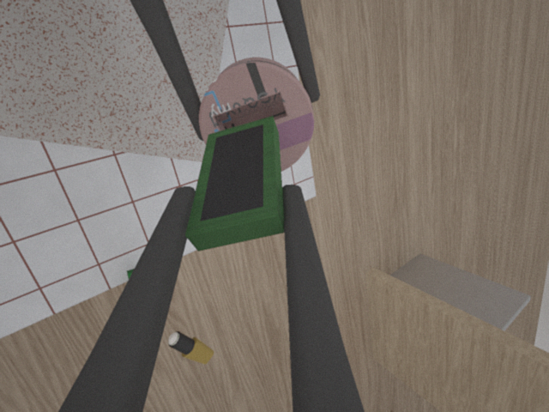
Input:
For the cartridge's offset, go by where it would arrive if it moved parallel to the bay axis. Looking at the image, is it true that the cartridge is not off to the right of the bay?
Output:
Yes
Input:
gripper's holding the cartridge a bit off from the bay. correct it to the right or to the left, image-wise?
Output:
to the right
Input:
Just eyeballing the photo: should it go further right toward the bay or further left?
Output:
It should go further right.
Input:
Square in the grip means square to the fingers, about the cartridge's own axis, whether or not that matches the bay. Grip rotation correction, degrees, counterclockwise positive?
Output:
-16°
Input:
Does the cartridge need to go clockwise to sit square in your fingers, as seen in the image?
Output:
Yes
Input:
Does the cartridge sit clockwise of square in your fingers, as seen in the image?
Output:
No
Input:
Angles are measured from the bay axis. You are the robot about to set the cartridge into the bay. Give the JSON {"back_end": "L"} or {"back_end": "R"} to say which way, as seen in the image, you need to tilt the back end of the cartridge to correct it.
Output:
{"back_end": "L"}
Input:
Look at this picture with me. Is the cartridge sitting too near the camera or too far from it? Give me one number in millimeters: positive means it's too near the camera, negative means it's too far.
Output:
-5.3 mm
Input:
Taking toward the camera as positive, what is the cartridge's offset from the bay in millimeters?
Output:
-5.3 mm
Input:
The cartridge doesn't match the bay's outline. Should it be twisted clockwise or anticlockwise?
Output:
anticlockwise
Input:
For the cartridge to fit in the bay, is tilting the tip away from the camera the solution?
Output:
Yes
